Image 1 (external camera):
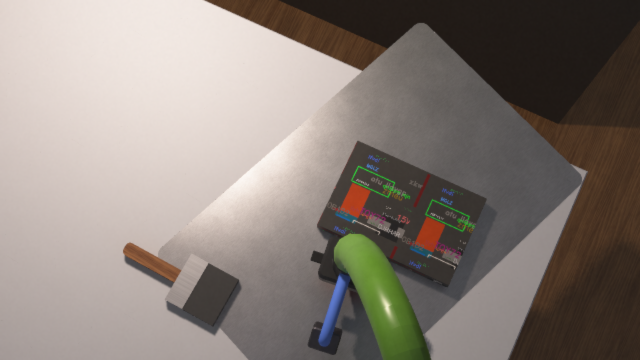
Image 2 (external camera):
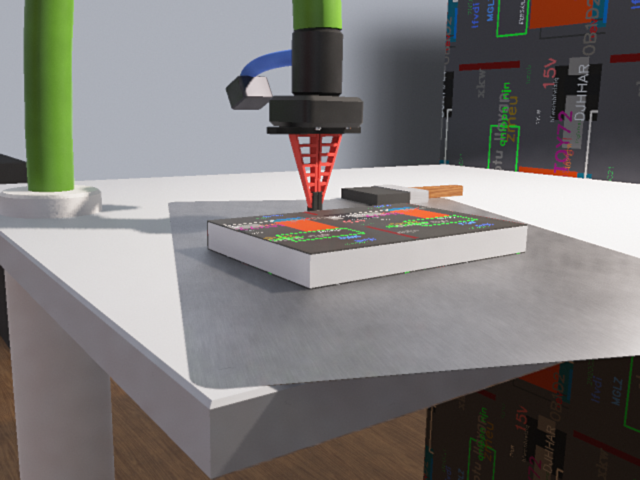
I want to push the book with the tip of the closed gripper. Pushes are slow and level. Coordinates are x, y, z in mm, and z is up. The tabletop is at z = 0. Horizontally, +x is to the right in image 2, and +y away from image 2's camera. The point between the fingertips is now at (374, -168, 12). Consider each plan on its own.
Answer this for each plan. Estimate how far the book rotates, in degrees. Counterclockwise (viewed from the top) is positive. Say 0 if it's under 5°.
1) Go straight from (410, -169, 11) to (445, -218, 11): -16
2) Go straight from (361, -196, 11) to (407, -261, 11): 0
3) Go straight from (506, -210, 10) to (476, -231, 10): 0
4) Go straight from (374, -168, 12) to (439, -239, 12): -22
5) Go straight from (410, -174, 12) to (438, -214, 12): -13
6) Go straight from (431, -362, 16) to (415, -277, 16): 0
